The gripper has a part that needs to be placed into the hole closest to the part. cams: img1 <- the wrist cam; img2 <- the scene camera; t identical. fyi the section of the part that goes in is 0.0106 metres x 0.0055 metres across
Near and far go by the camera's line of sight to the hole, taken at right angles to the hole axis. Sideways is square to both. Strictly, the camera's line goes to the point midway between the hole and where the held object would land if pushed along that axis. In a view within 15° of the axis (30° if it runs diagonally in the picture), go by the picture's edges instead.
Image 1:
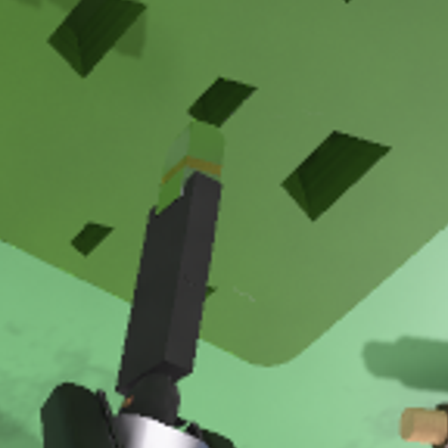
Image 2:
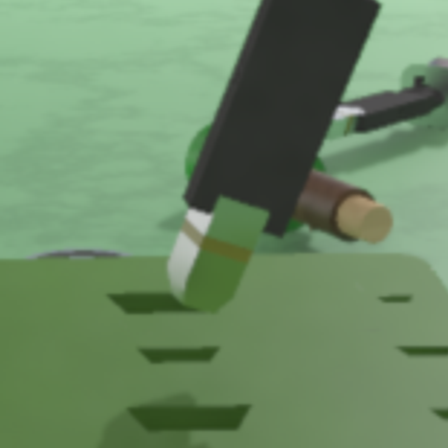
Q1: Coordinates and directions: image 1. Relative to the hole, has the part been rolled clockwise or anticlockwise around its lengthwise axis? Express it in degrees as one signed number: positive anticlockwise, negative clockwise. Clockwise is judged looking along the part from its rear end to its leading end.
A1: +8
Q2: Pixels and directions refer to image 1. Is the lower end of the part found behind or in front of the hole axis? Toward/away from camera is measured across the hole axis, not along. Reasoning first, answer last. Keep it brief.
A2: Image 1: leading end at (195, 130), hole at (218, 103)
Image 2: leading end at (196, 304), hole at (179, 354)
Let g be the gap along the axis, d the offset away from image 1's camera, and s the offset to the right in image 1
s ≈ -4.7 mm
In image 1 it looks 3.3 mm out along the axis: 0.62 g + 0.79 d + 0.01 s = 3.3
In image 2 it looks 6.9 mm out along the axis: 0.95 g + 0.25 d + 0.18 s = 6.9
Solving: g = 8.9 mm, d = -2.7 mm
Answer: in front
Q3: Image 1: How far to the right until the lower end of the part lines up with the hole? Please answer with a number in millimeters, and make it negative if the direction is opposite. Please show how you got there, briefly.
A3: Leading end at (195, 130), hole at (218, 103)
Gap along the axis ≈ 8.9 mm
Pushed straight in, it lands at (187, 97)
Its miss has a component of 28.2 px to the left
Scale that way ≈ 5.99 px/mm
Offset = 28.2 / 5.99 = 4.7 mm
Answer: +4.7
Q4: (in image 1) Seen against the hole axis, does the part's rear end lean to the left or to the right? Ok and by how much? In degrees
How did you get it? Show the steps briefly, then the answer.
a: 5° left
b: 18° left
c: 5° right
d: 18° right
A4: Leading end at (195, 130)
50 mm back along its center line: (147, 409)
If it were straight, that would be at (249, 362)
The difference has a component of 113.0 px to the left
At about 7.23 px/mm, that's 113.0 / 7.23 = 15.6 mm
Its rear end leans asin(15.6 / 50) = 18° that way, so its leading end points to the right
Answer: b
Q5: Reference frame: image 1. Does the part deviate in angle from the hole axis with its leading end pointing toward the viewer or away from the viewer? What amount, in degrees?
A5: toward, 10°
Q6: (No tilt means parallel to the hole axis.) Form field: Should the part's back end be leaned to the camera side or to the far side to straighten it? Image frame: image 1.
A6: The back end should be leaned 10° to the camera side.
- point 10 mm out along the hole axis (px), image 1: (228, 140)
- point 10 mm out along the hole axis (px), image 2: (180, 287)
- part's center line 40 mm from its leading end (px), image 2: (311, 25)
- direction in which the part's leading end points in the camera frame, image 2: [-0.33, 0.82, 0.47]
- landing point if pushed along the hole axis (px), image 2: (195, 365)
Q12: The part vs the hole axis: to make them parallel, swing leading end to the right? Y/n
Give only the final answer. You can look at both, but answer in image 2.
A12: yes
